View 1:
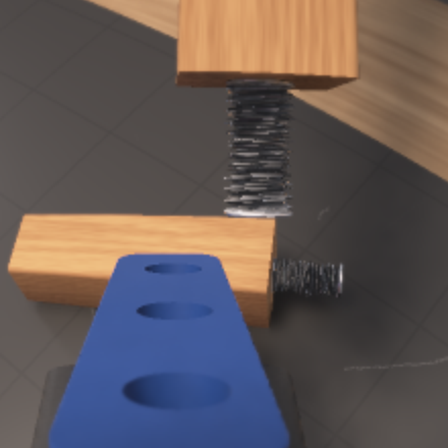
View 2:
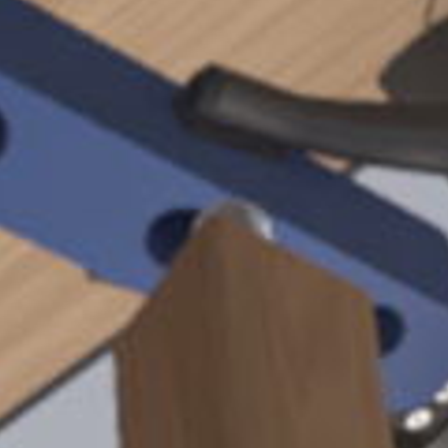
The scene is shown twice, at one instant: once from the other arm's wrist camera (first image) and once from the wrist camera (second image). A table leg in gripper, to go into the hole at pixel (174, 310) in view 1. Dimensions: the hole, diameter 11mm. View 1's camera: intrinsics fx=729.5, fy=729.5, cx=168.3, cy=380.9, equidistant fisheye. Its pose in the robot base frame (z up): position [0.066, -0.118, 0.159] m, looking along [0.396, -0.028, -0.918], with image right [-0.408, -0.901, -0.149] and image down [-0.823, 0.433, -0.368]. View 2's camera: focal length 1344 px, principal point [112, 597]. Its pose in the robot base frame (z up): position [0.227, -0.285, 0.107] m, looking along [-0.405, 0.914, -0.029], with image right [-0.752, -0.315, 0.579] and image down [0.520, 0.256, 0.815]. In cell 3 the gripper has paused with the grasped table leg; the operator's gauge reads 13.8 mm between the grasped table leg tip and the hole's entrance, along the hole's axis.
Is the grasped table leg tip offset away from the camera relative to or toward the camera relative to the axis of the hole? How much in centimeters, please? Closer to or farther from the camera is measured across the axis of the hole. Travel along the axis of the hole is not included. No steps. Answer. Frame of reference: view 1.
0.19 cm away
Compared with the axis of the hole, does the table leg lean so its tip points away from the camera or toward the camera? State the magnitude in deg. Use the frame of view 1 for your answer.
1° toward
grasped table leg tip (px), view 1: [258, 215]
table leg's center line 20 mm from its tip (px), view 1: [260, 75]
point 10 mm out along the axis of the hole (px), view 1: [174, 241]
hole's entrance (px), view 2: [182, 240]
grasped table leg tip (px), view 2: [230, 231]
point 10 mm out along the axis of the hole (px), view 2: [186, 283]
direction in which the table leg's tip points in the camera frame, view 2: [0.00, -0.76, 0.65]
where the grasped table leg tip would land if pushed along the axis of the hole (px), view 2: [222, 171]
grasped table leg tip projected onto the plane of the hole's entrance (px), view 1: [255, 308]
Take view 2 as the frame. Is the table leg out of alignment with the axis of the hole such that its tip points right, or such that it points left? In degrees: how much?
1° right
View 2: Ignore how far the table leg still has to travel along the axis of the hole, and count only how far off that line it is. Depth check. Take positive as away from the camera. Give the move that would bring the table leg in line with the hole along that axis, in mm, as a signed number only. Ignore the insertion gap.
+10.1
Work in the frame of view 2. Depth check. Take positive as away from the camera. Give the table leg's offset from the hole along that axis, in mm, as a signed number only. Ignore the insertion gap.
-10.1
